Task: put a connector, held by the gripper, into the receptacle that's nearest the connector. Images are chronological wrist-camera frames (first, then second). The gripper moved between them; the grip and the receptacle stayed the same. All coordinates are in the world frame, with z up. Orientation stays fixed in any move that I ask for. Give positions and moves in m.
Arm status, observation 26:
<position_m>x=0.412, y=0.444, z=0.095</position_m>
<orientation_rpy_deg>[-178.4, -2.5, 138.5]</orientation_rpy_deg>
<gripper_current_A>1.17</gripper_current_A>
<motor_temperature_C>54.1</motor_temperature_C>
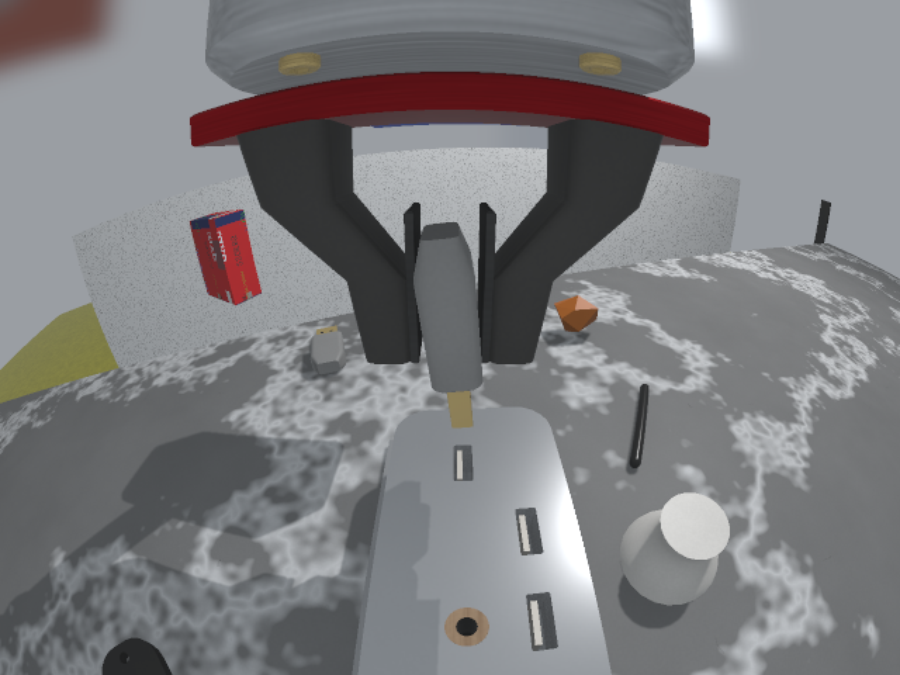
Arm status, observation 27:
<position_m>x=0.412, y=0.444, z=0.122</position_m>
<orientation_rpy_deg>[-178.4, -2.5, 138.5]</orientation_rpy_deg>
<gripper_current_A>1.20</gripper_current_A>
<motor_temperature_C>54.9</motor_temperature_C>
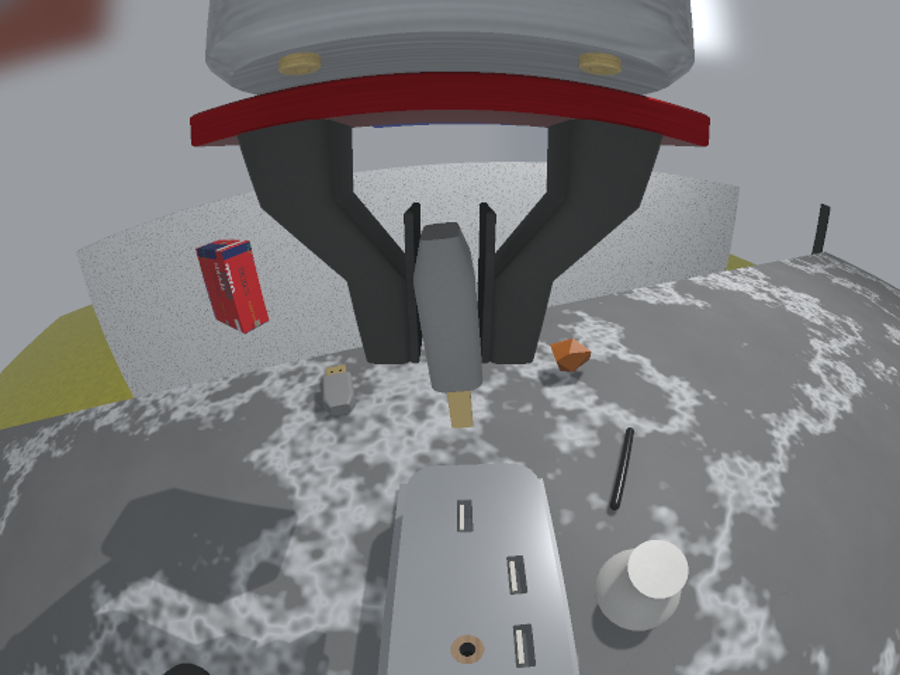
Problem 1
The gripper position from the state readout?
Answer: x=0.412, y=0.444, z=0.122
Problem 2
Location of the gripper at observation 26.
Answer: x=0.412, y=0.444, z=0.095
